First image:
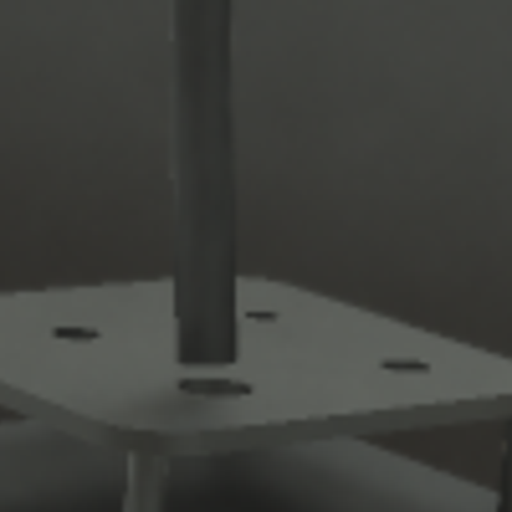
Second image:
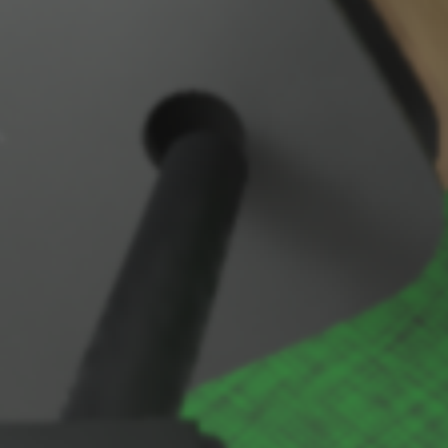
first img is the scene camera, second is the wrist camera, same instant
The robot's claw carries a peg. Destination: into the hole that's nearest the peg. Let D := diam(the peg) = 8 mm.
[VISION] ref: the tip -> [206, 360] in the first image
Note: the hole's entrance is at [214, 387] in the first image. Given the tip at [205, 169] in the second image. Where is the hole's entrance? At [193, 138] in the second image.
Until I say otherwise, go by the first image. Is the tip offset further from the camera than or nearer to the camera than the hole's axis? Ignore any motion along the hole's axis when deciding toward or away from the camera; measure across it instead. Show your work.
The first image: tip at [206, 360], hole at [214, 387]
The second image: tip at [205, 169], hole at [193, 138]
Let g be the gap along the axis, d the offset away from the first image's camera, and s the offset to the right in the first image
s ≈ -1.3 mm
In the first image it looks 3.5 mm out along the axis: 0.97 g + 0.24 d = 3.5
In the second image it looks 2.2 mm across the axis (right is positive): -0.97 d - 0.25 s = 2.2
Solving: g = 4.1 mm, d = -1.9 mm
So: Nearer
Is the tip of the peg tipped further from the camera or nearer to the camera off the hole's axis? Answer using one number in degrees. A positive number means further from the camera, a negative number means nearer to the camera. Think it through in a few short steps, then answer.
If it were straight, the peg would be seen about 77° from end-on
It's seen about 77° from end-on
Its rear end leans 77 - 77 = 0°
So: 0
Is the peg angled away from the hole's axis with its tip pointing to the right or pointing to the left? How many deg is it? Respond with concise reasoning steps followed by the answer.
Tip at [206, 360]
30 mm back along its center line: [202, 133]
If it were straight, that would be at [221, 134]
The difference has a component of 18.9 px to the left
At about 7.75 px/mm, that's 18.9 / 7.75 = 2.4 mm
Its rear end leans asin(2.4 / 30) = 5° that way, so its tip points to the right
So: Right, 5°
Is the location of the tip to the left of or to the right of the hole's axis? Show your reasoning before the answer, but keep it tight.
Tip at [206, 360], hole at [214, 387]
Gap along the axis ≈ 4.0 mm
Pushed straight in, it lands at [204, 390]
Its miss has a component of 9.7 px to the left
Scale that way ≈ 7.63 px/mm
Offset = 9.7 / 7.63 = 1.3 mm
So: Left
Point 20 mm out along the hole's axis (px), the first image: [224, 238]
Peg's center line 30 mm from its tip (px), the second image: [143, 353]
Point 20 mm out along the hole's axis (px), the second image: [156, 227]
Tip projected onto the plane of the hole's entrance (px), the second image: [211, 153]
